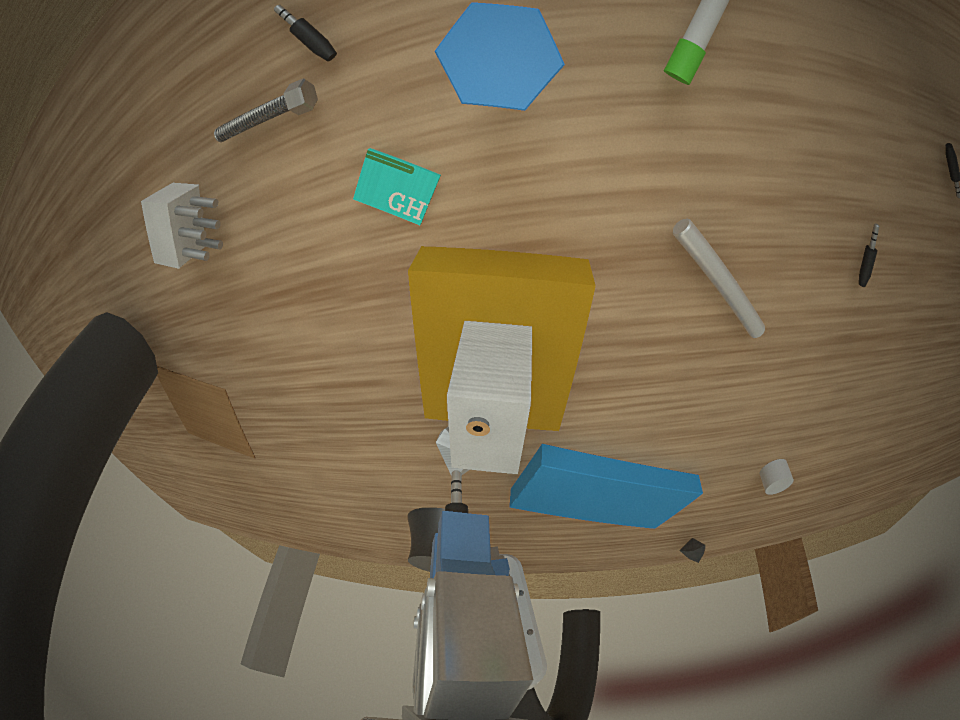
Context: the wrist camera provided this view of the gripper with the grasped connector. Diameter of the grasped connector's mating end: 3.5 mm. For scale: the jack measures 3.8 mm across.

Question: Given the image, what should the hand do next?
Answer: Swing the grasped connector's rear end 8 degrees left and 3 degrees farther from the camera, pivoting on its tip. Move the grasped connector 5.0 mm right and 6.6 mm closer to the camera. Then slide it straight in.
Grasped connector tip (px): (456, 472)
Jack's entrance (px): (477, 428)
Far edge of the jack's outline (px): (477, 431)
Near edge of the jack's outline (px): (478, 425)
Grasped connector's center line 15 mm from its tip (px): (456, 510)
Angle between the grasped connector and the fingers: 2 degrees
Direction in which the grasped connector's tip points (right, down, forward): [-0.04, -0.65, 0.76]
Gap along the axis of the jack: 15.3 mm
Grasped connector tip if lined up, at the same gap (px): (472, 464)
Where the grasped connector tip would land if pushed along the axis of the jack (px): (462, 437)
